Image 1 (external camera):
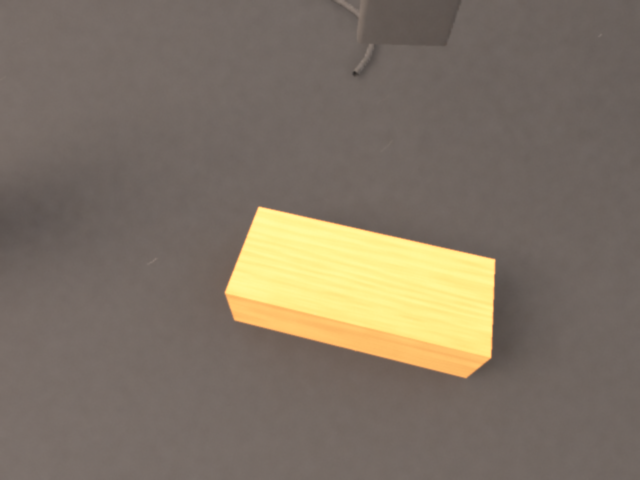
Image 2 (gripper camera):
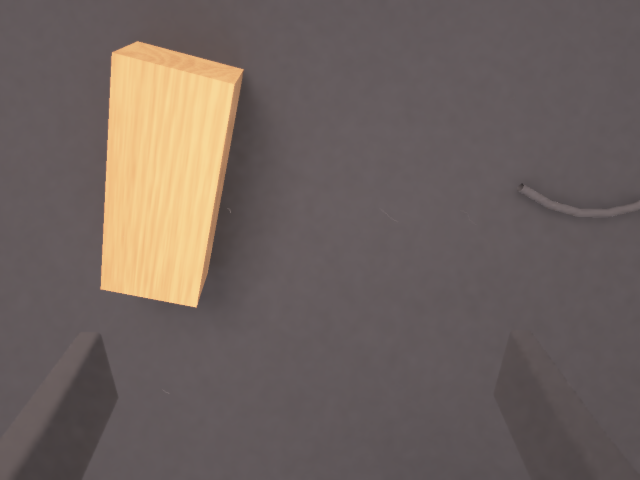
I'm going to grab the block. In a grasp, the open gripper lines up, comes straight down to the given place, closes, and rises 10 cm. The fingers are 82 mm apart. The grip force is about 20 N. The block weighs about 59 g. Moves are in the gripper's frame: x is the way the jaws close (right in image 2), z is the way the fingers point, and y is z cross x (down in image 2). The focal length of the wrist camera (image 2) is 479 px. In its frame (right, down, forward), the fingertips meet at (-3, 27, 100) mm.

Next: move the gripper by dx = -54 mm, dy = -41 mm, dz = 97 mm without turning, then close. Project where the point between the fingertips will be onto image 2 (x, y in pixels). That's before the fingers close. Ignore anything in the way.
(149, 72)

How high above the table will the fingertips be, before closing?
19 mm

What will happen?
It's held firmly, and lifts cleanly.

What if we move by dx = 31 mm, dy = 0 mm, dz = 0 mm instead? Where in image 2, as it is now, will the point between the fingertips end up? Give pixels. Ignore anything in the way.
(455, 365)

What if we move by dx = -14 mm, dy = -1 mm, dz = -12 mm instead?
(230, 407)
